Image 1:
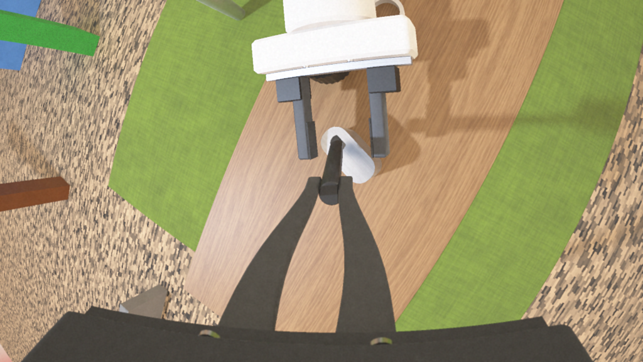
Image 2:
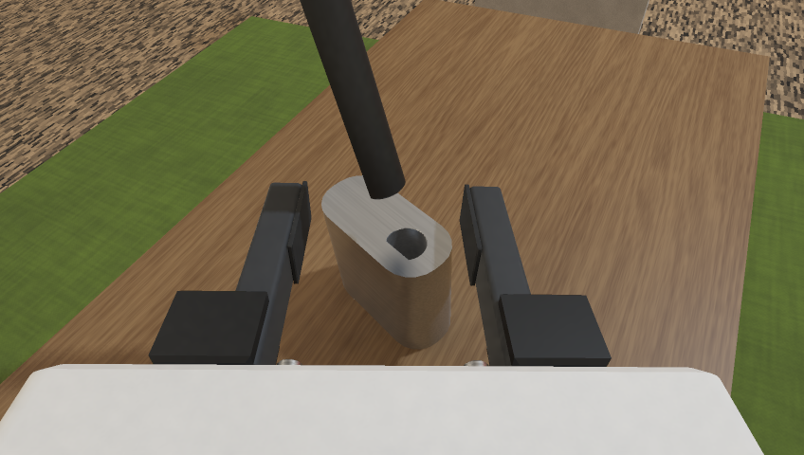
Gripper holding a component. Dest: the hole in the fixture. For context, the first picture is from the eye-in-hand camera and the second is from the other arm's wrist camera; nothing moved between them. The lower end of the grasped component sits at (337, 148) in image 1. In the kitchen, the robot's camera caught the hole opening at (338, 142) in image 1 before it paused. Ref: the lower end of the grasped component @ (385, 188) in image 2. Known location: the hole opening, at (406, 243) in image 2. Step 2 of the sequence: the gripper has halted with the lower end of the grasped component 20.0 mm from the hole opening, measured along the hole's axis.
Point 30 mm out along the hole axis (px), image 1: (327, 142)
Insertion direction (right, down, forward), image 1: [0.28, -0.10, 0.95]
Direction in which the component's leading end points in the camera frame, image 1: [0.07, -0.34, 0.94]
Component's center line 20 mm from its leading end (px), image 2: (364, 124)
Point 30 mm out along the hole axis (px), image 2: (399, 171)
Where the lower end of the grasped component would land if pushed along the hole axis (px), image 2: (391, 233)
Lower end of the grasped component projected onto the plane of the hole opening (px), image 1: (344, 148)
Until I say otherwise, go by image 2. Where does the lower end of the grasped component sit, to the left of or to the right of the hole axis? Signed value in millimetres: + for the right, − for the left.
-4.4
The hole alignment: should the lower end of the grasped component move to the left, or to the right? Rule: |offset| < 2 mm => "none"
Right
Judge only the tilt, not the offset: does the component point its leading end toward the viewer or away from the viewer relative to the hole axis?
Toward
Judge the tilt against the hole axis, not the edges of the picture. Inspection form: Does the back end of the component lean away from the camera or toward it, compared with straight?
The back end leans 15° away from the camera.
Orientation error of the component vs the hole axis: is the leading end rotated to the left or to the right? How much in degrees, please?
Right, 10°
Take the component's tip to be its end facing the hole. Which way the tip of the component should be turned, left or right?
It should be turned to the left.
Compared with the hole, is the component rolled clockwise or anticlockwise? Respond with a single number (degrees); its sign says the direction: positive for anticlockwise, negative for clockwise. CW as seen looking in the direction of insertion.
-43
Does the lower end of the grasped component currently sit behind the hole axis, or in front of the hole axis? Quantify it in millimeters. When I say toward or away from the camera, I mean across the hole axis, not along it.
Behind, 4.7 mm
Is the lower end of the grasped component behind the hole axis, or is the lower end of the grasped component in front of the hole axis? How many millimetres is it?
Behind, 4.7 mm
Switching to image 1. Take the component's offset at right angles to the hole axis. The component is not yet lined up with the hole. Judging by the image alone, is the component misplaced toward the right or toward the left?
Toward the right
